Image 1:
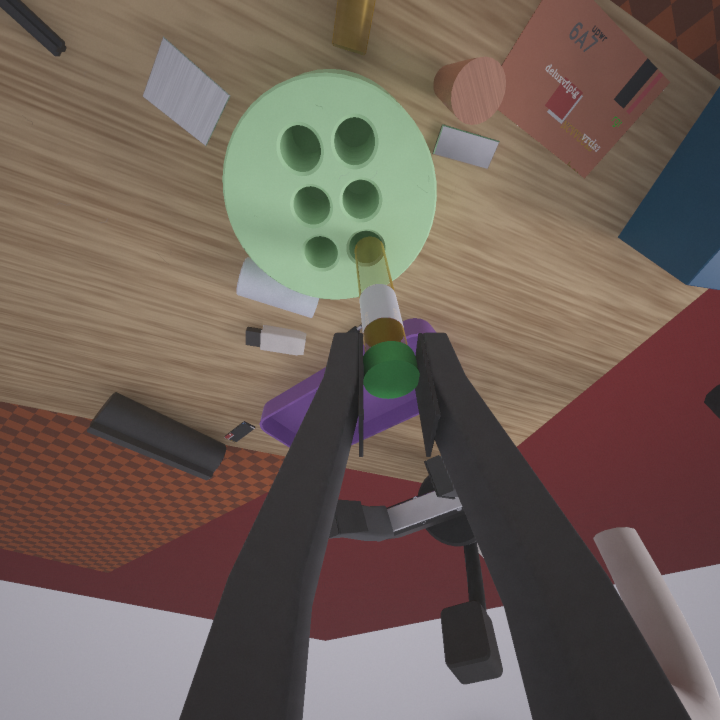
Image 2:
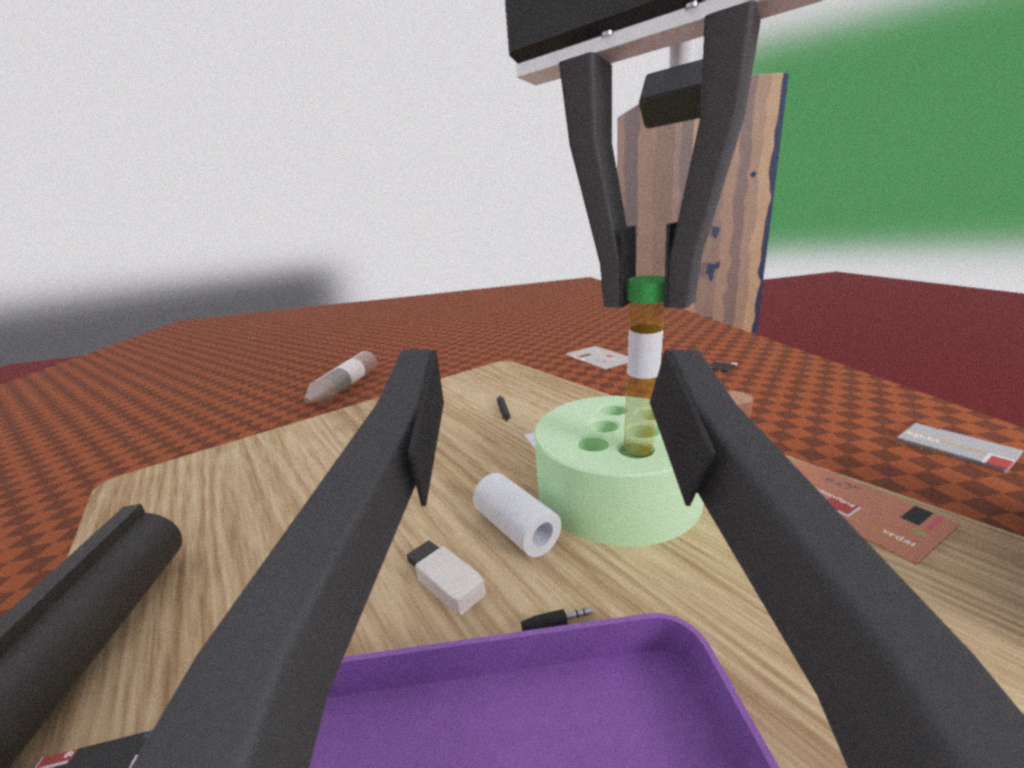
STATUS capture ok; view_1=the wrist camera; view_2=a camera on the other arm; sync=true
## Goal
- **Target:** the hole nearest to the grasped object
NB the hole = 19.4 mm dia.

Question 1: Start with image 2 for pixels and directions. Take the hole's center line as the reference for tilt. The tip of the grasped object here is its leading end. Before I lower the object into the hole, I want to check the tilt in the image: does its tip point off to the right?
No
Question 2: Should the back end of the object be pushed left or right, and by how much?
Left, 2°
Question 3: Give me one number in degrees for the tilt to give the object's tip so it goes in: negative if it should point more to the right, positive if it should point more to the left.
-2°
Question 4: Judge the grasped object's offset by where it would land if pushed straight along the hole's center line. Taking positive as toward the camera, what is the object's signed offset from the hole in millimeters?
+1.3 mm
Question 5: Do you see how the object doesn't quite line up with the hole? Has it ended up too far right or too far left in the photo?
It's ended up too far right.
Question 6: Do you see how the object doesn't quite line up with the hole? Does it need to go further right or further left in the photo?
It needs to go further left.
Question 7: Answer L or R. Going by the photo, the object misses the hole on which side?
R
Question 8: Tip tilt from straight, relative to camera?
3° away from the camera.
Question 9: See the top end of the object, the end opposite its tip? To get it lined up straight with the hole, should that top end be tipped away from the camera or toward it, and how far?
Away from the camera, 3 degrees.
